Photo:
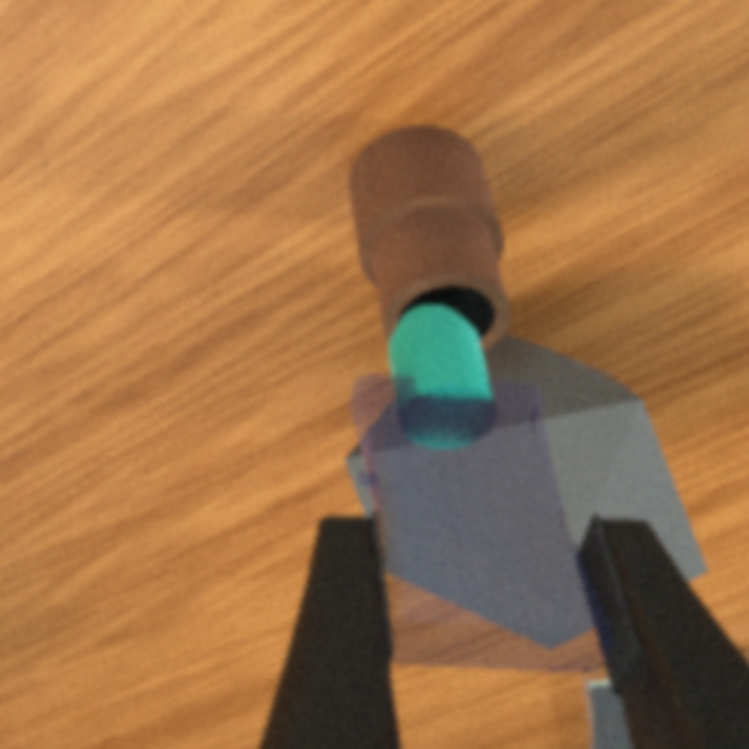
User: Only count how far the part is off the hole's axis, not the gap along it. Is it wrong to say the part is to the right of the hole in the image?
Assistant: Yes

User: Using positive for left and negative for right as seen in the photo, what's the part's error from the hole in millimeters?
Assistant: +2.7 mm

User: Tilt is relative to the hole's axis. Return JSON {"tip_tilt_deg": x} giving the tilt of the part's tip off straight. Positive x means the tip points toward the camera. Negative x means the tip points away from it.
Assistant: {"tip_tilt_deg": -2}

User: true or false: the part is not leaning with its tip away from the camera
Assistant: false
